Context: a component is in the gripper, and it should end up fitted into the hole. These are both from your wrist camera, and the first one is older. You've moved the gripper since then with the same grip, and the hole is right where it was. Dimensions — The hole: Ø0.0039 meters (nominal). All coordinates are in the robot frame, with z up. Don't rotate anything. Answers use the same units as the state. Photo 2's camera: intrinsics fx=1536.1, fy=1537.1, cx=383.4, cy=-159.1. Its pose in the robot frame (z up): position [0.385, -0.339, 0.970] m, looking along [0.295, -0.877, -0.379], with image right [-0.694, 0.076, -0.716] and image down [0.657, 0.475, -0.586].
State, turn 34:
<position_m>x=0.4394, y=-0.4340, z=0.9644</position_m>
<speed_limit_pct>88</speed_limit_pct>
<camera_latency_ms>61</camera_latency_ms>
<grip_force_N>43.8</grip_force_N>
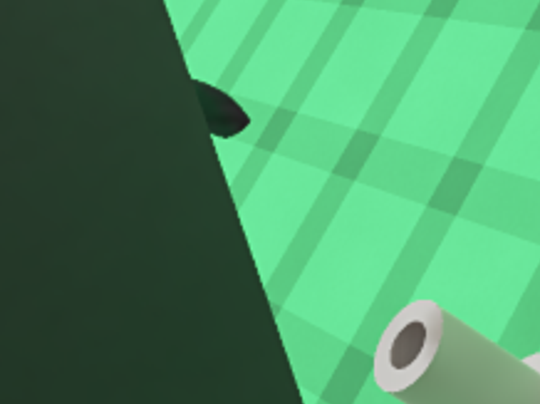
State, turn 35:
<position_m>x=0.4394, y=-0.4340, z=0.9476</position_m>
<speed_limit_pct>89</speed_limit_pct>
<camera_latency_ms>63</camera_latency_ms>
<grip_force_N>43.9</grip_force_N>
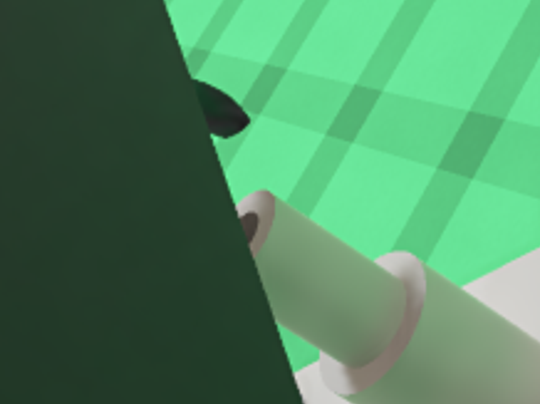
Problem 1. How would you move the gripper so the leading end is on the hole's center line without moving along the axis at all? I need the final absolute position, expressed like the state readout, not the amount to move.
x=0.4408, y=-0.4246, z=0.9476
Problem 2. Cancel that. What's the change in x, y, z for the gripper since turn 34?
x=0.0000, y=0.0000, z=-0.0168
